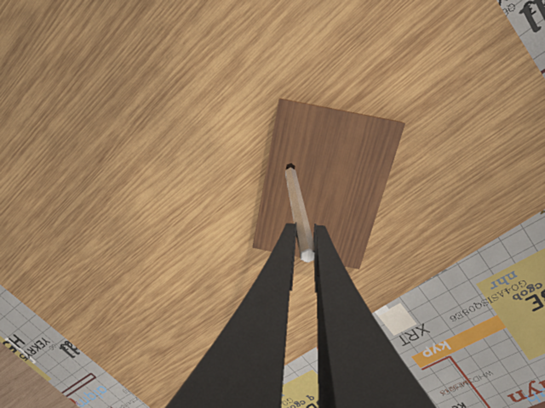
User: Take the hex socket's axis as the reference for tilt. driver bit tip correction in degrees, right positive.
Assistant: 7
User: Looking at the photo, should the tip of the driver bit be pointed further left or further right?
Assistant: It should be pointed further right.
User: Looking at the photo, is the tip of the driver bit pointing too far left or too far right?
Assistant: It's pointing too far left.
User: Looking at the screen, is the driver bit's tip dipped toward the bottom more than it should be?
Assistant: No
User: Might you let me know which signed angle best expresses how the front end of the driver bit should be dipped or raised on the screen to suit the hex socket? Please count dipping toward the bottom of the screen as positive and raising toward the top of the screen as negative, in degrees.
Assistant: +7°
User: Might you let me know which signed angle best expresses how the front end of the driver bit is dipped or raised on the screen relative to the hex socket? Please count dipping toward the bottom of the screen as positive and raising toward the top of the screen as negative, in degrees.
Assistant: -7°
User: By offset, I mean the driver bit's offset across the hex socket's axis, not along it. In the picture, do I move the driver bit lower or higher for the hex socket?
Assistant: Move it lower in the picture.
